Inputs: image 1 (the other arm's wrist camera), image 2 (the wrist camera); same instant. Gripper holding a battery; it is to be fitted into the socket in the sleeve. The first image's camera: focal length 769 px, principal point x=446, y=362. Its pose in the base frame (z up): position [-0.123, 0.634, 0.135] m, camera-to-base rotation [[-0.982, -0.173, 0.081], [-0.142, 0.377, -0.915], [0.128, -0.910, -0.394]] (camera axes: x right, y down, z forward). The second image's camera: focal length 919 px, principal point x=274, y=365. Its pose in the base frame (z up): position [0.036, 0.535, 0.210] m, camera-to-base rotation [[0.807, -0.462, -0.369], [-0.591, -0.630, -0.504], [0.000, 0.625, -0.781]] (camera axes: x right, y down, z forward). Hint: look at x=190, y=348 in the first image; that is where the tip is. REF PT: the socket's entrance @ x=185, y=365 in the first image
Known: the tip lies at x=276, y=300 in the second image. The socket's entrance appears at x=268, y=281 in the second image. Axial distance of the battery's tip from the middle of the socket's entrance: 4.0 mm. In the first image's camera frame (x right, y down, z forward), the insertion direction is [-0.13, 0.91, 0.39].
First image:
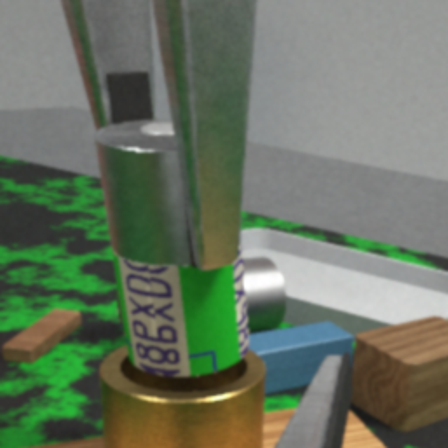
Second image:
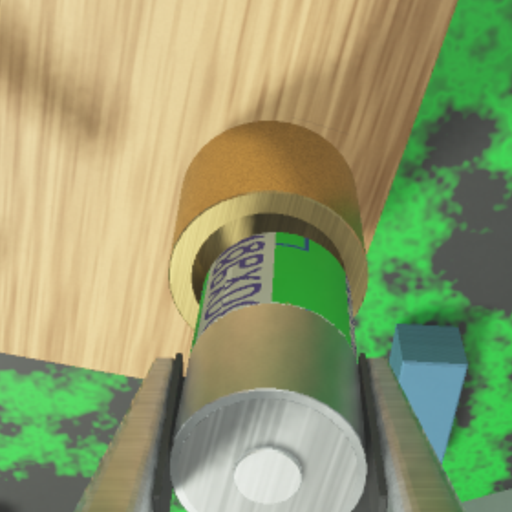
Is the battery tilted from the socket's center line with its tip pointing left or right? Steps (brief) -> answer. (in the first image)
Tip at x=190, y=348
50 mm back along its center line: x=170, y=176
If it were straight, that would be at x=189, y=173
The difference has a component of 18.6 px left
At about 4.1 px/mm, that's 18.6 / 4.1 = 4.5 mm
Its back end leans asin(4.5 / 50) = 5° that way, so its tip points right
So: right
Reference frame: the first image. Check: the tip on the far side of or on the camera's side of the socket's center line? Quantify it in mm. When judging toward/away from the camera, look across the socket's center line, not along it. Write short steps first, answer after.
The first image: tip at x=190, y=348, socket at x=185, y=365
The second image: tip at x=276, y=300, socket at x=268, y=281
Let g be the gap along the axis, d the offset away from the first image's camera, and s the offset to the right in the first image
s ≈ 1.3 mm
In the first image it looks 4.8 mm out along the axis: 0.91 g + 0.42 d = 4.8
In the second image it looks 1.9 mm across the axis (right is positive): 0.88 d - 0.47 s = 1.9
Solving: g = 4.0 mm, d = 2.9 mm
So: 2.9 mm to the far side
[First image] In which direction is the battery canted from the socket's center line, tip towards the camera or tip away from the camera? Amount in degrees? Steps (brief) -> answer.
If it were straight, the battery would be seen about 67° from end-on
It's seen about 62° from end-on
Its back end leans 67 - 62 = 5° towards the camera, so its tip points away from the camera
So: 5° away
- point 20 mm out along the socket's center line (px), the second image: x=267, y=334
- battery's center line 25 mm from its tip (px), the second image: x=273, y=359
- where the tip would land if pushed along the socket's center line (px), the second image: x=276, y=290
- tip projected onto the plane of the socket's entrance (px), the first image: x=190, y=361
